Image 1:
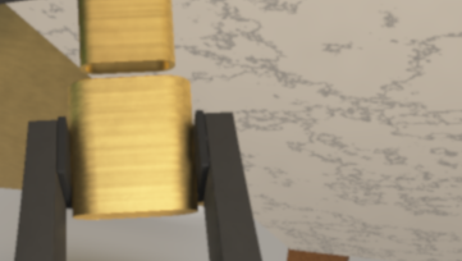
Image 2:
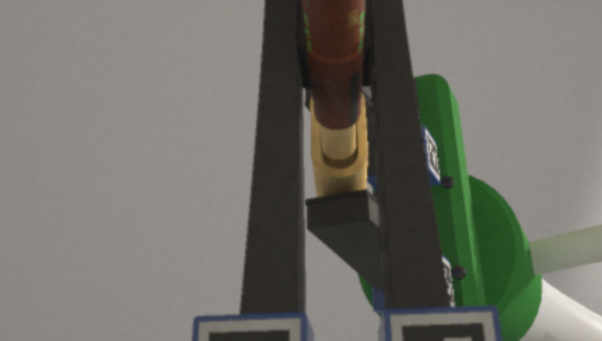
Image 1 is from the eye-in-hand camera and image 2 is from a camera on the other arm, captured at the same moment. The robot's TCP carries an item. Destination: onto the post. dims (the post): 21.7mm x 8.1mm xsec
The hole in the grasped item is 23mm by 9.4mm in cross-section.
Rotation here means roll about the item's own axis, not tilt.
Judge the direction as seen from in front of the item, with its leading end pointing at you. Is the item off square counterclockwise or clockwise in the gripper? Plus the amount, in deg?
0.0°

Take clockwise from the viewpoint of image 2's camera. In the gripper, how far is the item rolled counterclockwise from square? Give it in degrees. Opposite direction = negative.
0.0
